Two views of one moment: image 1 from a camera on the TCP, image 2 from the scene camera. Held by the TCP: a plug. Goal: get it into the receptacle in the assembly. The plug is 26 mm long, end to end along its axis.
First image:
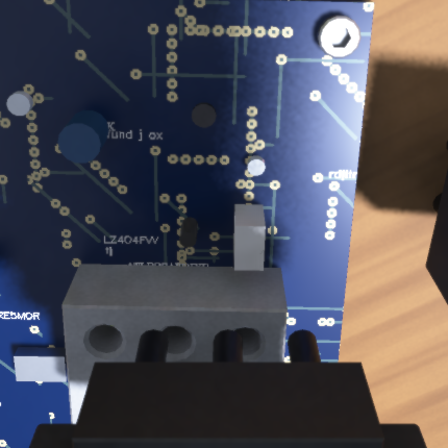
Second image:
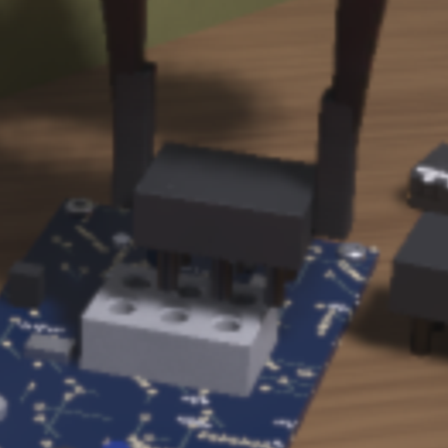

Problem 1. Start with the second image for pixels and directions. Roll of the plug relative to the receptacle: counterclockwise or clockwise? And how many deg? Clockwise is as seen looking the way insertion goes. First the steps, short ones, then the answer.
Across its leading end, its midline runs from (167, 272) to (287, 291)
Matched to the receptacle, that would run from (167, 272) to (287, 292)
So it's rolled about 1° counterclockwise
Answer: 1° counterclockwise
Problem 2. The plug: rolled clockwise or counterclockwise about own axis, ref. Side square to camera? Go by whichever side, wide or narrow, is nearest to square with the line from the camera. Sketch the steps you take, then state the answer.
Across its leading end, its midline runs from (167, 272) to (287, 291)
Square to the camera, that would run from (165, 279) to (289, 284)
So it's rolled about 13° clockwise
Answer: Clockwise
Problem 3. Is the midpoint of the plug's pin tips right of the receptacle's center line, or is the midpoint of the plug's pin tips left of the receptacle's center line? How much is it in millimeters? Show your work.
Leading end at (227, 282), receptacle at (181, 302)
Gap along the axis ≈ 4.6 mm
Pushed straight in, it lands at (226, 300)
Its miss has a component of 44.7 px right
Scale that way ≈ 4.53 px/mm
Offset = 44.7 / 4.53 = 9.9 mm
Answer: 9.9 mm right
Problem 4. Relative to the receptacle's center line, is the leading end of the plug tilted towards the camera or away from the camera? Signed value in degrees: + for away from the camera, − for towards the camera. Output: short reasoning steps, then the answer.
Leading end at (227, 282)
20 mm back along its center line: (230, 201)
If it were straight, that would be at (230, 201)
The difference has a component of 0.0 px towards the camera
At about 2.14 px/mm, that's 0.0 / 2.14 = 0.0 mm
Its rear end leans asin(0.0 / 20) = 0° that way
Answer: 0
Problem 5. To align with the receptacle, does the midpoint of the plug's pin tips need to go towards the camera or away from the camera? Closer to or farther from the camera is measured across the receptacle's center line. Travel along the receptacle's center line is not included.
Towards
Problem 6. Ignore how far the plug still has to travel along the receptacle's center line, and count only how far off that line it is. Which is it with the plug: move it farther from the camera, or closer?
Move it closer to the camera, 1.7 mm.
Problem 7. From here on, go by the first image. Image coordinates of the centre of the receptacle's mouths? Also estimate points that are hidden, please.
(175, 371)
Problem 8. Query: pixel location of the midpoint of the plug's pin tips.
(227, 371)
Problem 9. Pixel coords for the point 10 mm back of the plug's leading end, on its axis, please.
(227, 418)
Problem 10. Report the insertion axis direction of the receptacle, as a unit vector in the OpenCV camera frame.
[0.00, -0.33, 0.95]
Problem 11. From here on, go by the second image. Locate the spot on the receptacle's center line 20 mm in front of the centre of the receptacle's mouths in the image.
(184, 222)
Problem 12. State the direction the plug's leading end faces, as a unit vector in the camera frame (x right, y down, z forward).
[-0.05, 0.86, 0.51]
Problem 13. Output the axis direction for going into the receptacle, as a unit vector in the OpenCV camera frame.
[-0.05, 0.86, 0.51]
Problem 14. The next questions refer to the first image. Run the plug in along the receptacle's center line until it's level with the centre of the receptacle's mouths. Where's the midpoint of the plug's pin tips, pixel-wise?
(227, 353)
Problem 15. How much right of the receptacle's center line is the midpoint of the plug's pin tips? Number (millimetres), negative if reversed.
9.0
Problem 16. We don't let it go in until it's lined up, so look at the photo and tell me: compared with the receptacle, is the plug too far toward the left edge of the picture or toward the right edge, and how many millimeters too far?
Toward the right edge, 9.0 mm
